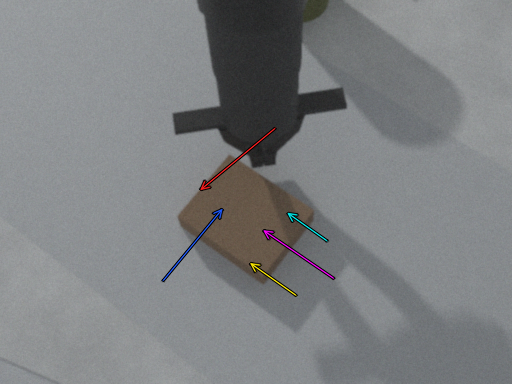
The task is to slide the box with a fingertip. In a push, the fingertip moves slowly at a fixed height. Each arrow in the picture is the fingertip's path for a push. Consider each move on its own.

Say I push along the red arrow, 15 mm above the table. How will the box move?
It slides, and turns counterclockwise by about 40° (seen from above).

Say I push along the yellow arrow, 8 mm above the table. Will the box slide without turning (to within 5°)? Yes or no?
No

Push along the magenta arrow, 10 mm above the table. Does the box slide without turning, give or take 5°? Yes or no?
Yes
